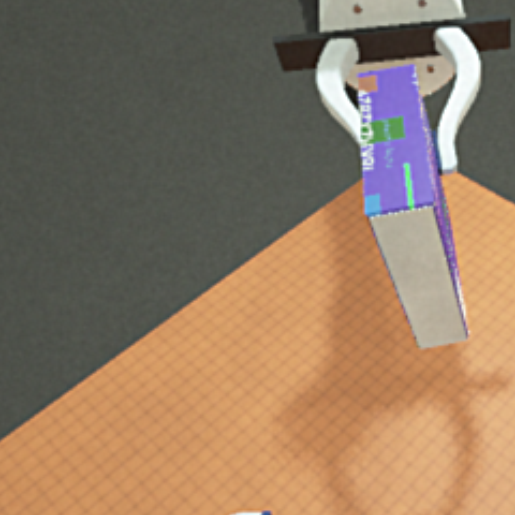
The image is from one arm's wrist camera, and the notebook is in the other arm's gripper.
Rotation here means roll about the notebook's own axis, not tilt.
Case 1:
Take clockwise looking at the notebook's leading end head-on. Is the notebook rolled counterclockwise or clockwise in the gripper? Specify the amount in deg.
Counterclockwise, 4°

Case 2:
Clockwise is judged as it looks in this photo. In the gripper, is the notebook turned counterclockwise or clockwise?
Counterclockwise

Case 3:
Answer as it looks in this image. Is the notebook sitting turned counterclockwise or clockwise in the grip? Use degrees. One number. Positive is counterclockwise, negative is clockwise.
+4
